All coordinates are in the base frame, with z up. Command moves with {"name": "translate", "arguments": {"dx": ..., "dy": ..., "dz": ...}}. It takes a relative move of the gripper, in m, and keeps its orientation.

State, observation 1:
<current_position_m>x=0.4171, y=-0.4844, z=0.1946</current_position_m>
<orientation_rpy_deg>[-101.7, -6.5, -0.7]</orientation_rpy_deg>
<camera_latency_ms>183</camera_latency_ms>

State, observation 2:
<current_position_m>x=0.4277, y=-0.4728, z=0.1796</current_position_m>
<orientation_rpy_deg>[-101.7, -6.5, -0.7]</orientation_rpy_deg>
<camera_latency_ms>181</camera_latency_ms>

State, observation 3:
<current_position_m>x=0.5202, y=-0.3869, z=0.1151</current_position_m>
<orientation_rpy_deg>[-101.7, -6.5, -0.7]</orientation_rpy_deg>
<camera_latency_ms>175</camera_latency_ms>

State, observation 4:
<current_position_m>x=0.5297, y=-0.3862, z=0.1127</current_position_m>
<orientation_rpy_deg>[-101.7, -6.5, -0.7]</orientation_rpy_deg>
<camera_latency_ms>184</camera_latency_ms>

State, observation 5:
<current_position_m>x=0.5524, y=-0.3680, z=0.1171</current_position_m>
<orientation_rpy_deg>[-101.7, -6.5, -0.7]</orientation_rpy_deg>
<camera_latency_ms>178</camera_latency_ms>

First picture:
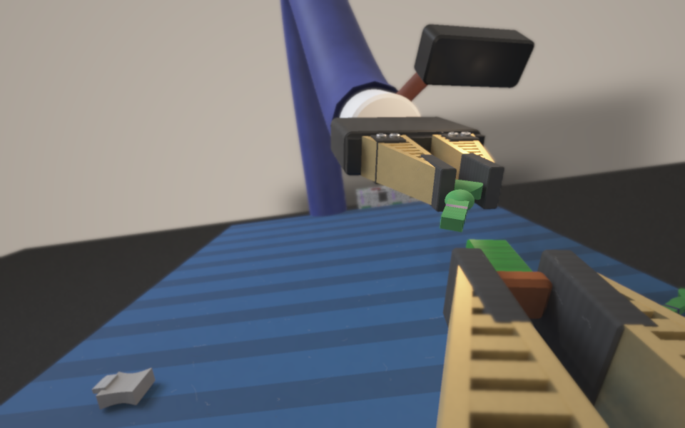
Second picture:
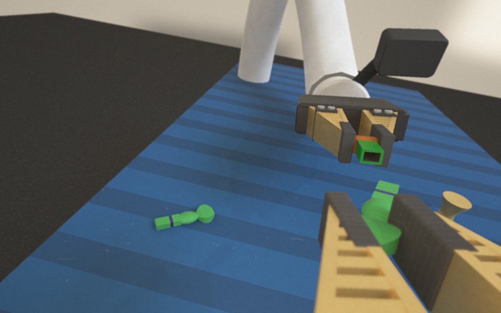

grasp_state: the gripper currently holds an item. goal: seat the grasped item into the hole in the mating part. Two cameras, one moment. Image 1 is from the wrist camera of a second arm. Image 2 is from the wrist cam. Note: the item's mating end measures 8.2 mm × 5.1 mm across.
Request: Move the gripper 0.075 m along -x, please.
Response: {"name": "translate", "arguments": {"dx": -0.0750, "dy": 0.0000, "dz": 0.0000}}
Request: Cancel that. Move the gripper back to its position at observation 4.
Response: {"name": "translate", "arguments": {"dx": -0.0227, "dy": -0.0182, "dz": -0.0044}}
